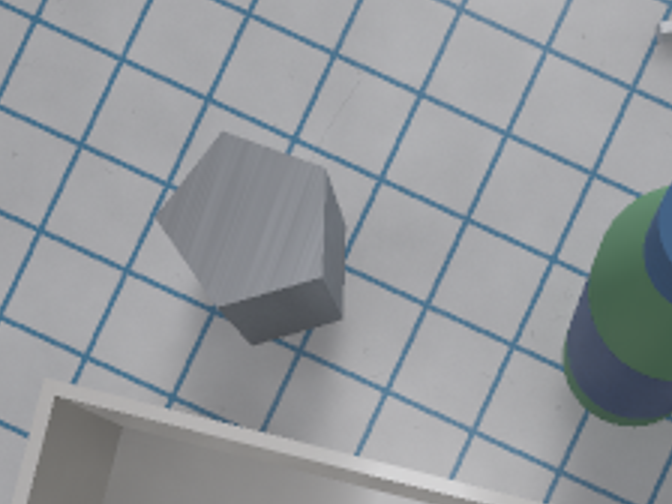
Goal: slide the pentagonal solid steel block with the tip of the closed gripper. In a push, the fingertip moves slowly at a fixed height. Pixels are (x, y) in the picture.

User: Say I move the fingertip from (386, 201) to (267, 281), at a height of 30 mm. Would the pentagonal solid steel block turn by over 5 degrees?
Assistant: Yes
